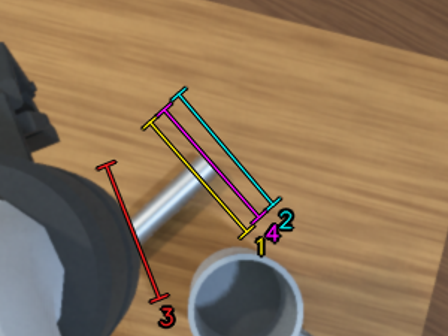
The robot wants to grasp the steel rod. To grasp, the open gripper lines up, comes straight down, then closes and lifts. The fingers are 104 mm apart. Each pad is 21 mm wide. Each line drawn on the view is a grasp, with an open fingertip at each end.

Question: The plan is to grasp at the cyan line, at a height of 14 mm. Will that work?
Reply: No.
